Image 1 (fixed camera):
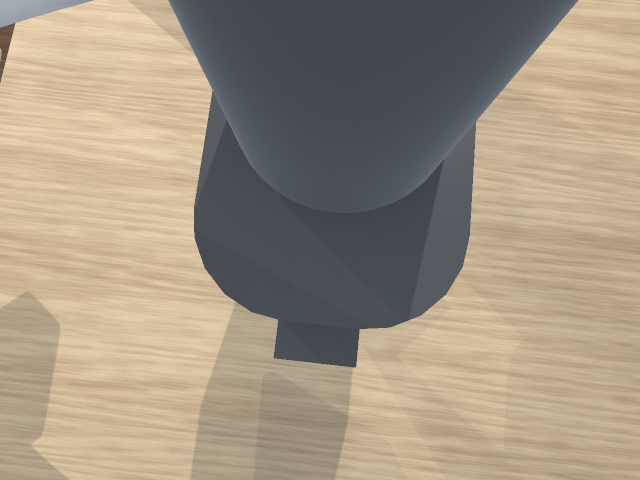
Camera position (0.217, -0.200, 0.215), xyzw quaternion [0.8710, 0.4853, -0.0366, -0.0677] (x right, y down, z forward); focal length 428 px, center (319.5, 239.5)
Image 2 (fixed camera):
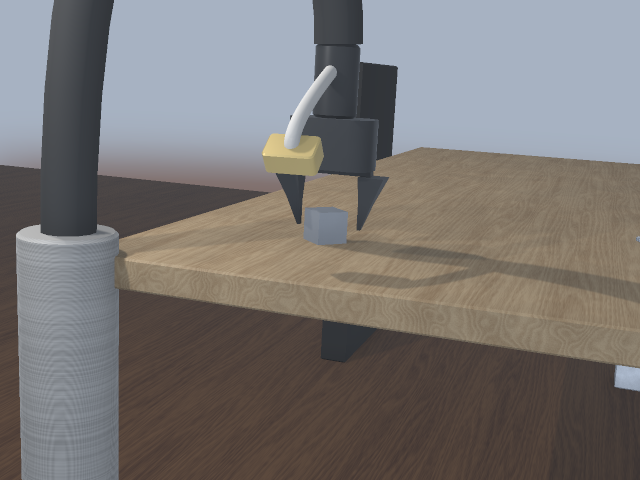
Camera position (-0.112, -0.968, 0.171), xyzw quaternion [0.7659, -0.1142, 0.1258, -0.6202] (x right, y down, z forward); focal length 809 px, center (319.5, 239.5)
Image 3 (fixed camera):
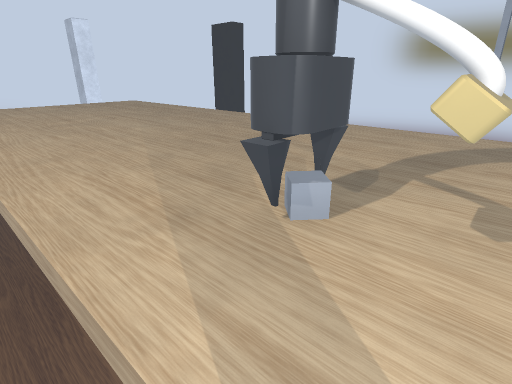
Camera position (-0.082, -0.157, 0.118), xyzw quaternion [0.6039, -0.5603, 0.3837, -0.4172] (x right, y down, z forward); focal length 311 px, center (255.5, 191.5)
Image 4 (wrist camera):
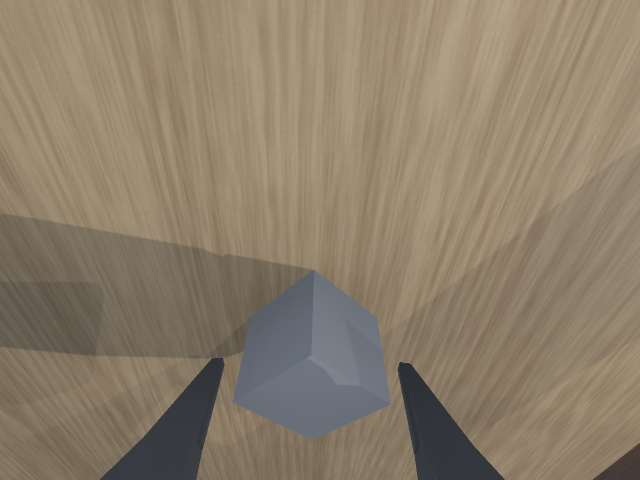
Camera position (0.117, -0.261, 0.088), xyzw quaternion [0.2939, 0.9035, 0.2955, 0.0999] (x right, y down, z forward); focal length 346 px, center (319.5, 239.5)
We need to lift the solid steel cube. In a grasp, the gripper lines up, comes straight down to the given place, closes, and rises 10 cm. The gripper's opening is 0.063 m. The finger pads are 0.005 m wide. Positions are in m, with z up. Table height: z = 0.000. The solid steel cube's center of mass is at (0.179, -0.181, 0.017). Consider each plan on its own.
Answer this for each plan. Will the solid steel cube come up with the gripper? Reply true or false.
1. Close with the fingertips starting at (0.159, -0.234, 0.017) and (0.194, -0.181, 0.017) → false
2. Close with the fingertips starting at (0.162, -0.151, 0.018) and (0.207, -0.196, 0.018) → false
